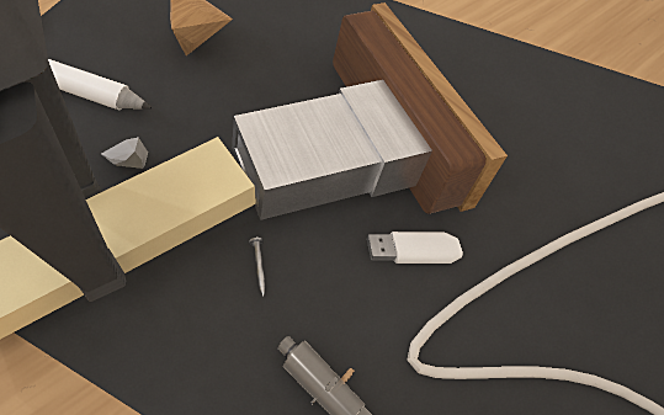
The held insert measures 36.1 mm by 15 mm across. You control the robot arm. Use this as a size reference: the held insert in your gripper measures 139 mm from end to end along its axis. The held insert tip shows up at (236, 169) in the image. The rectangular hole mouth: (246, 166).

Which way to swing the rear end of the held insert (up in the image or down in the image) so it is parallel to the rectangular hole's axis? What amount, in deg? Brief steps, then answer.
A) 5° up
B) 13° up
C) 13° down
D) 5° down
Tip at (236, 169)
50 mm back along its center line: (145, 215)
If it were straight, that would be at (138, 192)
The difference has a component of 23.8 px down in the image
At about 2.11 px/mm, that's 23.8 / 2.11 = 11.3 mm
Its rear end leans asin(11.3 / 50) = 13° that way, so its tip points up in the image
Final answer: B

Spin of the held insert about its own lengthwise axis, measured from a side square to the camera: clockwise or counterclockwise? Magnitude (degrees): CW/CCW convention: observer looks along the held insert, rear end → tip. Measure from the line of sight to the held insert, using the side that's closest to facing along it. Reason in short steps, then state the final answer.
Across its tip, its midline runs from (218, 146) to (255, 195)
Square to the camera, that would run from (220, 137) to (252, 202)
So it's rolled about 34° counterclockwise
Final answer: 34° counterclockwise

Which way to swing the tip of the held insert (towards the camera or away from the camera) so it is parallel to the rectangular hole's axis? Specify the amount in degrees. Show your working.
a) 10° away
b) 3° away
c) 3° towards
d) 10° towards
If it were straight, the held insert would be seen about 78° from end-on
It's seen about 75° from end-on
Its rear end leans 78 - 75 = 3° towards the camera, so its tip points away from the camera
Final answer: c

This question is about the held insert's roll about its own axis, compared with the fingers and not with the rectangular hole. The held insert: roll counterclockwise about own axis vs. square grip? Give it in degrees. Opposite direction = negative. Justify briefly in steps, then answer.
Across its tip, its midline runs from (218, 146) to (255, 195)
Square in the fingers, that would run from (219, 149) to (254, 191)
So it's rolled about 8° clockwise
Final answer: -8

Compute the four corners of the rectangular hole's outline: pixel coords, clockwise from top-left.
(236, 130), (259, 187), (257, 204), (235, 148)

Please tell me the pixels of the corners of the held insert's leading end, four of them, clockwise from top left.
(217, 136), (254, 186), (255, 203), (219, 155)

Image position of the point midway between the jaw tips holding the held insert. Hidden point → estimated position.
(98, 245)

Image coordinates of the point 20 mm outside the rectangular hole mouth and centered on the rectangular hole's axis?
(209, 175)

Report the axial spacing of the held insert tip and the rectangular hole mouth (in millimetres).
6.8

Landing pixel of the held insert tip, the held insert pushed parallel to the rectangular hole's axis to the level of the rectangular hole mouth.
(249, 166)

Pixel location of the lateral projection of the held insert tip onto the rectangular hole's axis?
(234, 169)
